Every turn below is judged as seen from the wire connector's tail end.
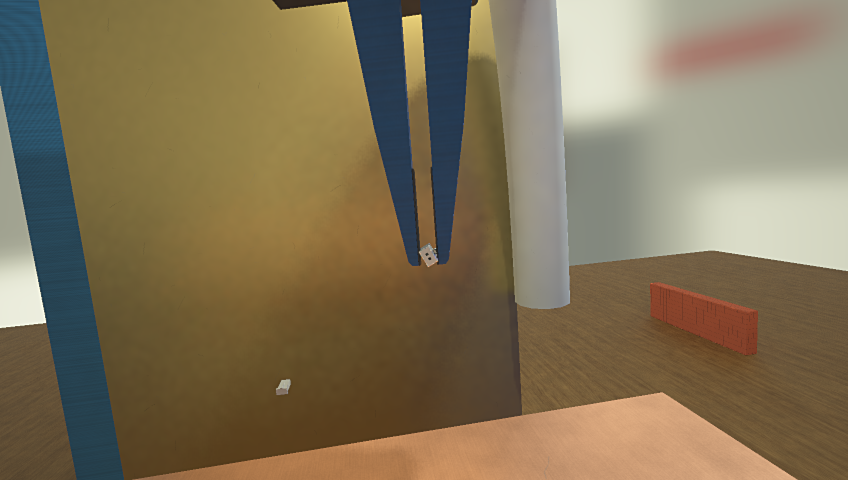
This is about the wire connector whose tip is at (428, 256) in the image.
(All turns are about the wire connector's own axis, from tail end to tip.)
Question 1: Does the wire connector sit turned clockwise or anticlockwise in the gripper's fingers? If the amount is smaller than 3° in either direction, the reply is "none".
clockwise
